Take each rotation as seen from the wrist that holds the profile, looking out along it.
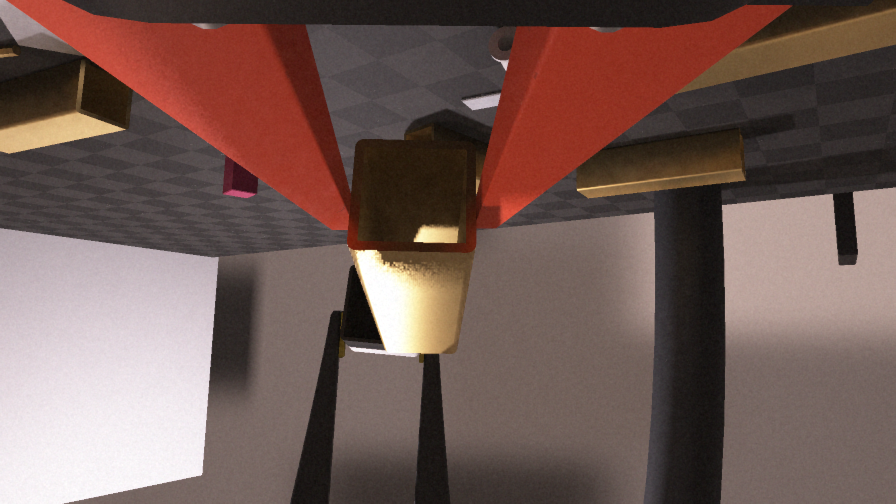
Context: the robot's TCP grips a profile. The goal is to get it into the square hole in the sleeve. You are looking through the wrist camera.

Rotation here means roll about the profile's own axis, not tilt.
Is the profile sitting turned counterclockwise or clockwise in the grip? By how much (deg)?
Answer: Clockwise, 3°
